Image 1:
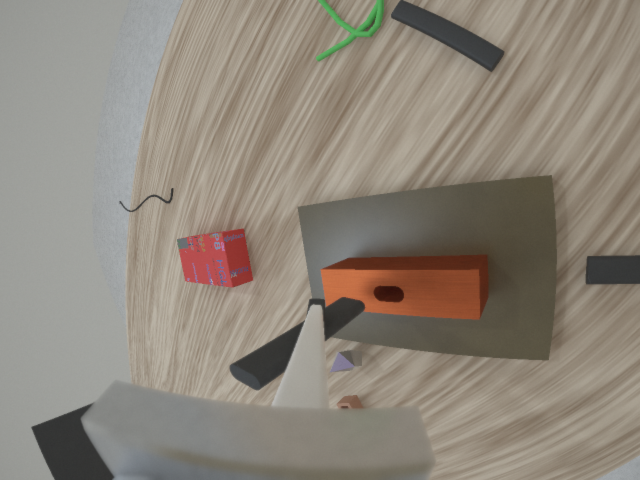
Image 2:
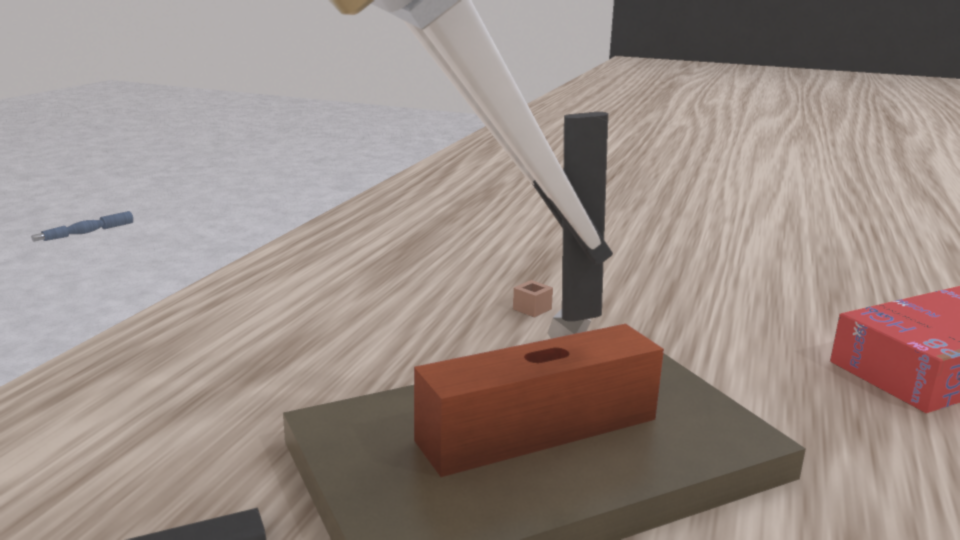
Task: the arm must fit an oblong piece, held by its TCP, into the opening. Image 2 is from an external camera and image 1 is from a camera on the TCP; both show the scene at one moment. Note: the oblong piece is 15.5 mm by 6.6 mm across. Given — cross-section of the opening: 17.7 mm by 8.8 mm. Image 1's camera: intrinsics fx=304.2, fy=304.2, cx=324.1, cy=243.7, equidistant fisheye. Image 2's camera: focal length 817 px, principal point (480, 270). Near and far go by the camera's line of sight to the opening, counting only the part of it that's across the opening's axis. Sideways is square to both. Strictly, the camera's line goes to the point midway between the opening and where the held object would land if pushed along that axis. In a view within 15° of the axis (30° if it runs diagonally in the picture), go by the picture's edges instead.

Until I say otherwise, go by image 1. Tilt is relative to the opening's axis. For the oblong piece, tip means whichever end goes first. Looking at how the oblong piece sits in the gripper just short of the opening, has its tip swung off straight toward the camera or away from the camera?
Its tip has swung 3° away from the camera.
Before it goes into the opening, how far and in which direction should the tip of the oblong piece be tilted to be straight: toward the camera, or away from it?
3° toward the camera
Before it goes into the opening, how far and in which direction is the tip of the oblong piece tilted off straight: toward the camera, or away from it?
3° away from the camera
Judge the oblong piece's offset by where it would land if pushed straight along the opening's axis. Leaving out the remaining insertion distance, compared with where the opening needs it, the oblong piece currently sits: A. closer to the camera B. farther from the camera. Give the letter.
B
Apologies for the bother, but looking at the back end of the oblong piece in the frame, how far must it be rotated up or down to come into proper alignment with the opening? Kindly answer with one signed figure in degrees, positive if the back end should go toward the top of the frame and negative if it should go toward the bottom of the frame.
+2°
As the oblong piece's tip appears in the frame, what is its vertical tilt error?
Tip tilted up
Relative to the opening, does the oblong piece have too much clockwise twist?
Yes.
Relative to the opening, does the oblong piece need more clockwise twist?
No.
